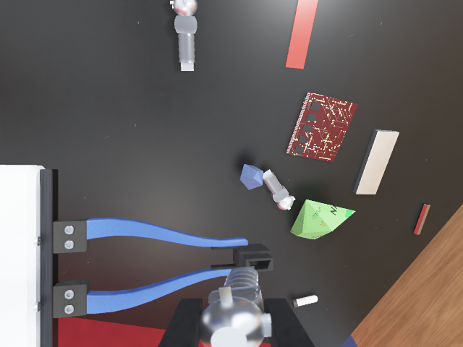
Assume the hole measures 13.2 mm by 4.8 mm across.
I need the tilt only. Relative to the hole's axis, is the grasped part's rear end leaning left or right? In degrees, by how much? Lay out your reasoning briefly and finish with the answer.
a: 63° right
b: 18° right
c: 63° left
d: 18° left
Tip at (243, 271)
50 mm back along its center line: (234, 315)
If it were straight, that would be at (276, 316)
The difference has a component of 40.7 px left
At about 2.65 px/mm, that's 40.7 / 2.65 = 15.4 mm
Its rear end leans asin(15.4 / 50) = 18° that way, so its tip points right
Final answer: d
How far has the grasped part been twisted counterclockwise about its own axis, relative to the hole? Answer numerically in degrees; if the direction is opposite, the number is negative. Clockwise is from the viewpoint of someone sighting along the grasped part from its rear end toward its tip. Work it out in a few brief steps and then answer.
Across its tip, its midline runs from (233, 272) to (254, 269)
Matched to the hole, that would run from (233, 270) to (254, 271)
So it's rolled about 10° counterclockwise
Final answer: +10
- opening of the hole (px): (259, 265)
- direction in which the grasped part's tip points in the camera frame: [0.13, 0.01, 0.99]
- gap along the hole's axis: 7.6 mm
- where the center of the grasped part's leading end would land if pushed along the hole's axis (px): (240, 266)
